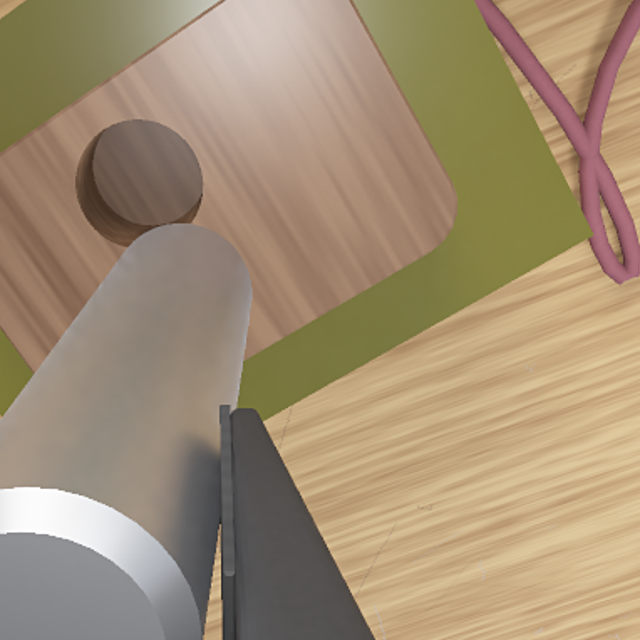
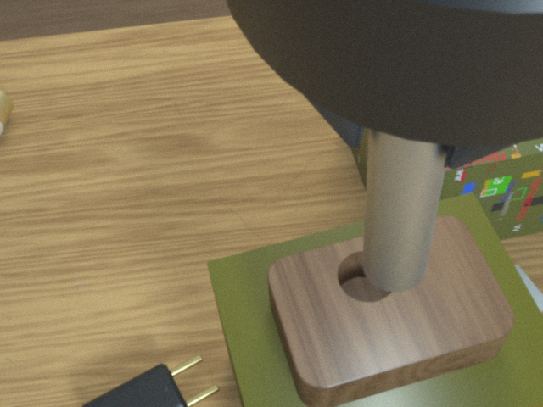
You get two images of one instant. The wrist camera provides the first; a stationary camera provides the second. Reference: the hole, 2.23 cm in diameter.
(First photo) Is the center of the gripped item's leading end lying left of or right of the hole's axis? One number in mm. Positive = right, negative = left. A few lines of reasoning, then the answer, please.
Tip at (183, 290), hole at (139, 185)
Gap along the axis ≈ 28.6 mm
Pushed straight in, it lands at (193, 247)
Its miss has a component of 53.7 px right
Scale that way ≈ 5.68 px/mm
Offset = 53.7 / 5.68 = 9.5 mm
Answer: +9.5
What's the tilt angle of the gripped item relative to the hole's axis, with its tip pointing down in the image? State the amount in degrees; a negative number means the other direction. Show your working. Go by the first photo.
Tip at (183, 290)
50 mm back along its center line: (133, 411)
If it were straight, that would be at (153, 417)
The difference has a component of 5.2 px up in the image
At about 9.01 px/mm, that's 5.2 / 9.01 = 0.6 mm
Its rear end leans asin(0.6 / 50) = 1° that way, so its tip points down in the image
Answer: +1
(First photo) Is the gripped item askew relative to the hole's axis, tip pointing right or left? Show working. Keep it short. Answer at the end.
Tip at (183, 290)
50 mm back along its center line: (133, 411)
If it were straight, that would be at (153, 417)
The difference has a component of 19.7 px left
At about 9.67 px/mm, that's 19.7 / 9.67 = 2.0 mm
Its rear end leans asin(2.0 / 50) = 2° that way, so its tip points right
Answer: right
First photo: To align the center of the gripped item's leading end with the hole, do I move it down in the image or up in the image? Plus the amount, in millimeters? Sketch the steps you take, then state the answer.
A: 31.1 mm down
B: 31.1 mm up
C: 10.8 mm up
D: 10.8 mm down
Tip at (183, 290), hole at (139, 185)
Gap along the axis ≈ 28.6 mm
Pushed straight in, it lands at (193, 247)
Its miss has a component of 61.3 px down in the image
Scale that way ≈ 5.7 px/mm
Offset = 61.3 / 5.7 = 10.8 mm
Answer: C
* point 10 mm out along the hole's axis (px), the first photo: (132, 195)
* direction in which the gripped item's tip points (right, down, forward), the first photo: [0.10, -0.35, 0.93]
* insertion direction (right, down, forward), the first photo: [0.06, -0.36, 0.93]
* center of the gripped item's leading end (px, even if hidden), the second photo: (393, 267)
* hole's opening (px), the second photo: (366, 275)
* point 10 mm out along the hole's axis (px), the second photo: (368, 262)
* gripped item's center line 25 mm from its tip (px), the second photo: (398, 224)
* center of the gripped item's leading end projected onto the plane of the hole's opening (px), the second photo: (385, 306)
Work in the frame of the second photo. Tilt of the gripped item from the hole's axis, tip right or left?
right
